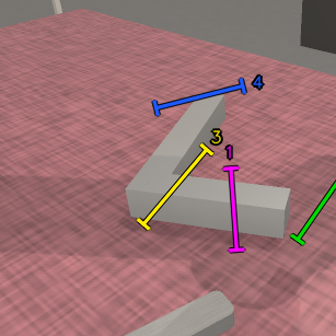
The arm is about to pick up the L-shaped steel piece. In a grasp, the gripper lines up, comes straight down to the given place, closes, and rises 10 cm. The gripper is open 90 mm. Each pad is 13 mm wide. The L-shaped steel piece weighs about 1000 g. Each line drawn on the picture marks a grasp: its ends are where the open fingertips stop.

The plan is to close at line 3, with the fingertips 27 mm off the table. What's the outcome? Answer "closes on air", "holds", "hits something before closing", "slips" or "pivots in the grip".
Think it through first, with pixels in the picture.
Open fingertips: (143, 224) and (206, 149)
Way in: clear.
Between the pads: nothing. They close 4 mm short of it.
Answer: closes on air
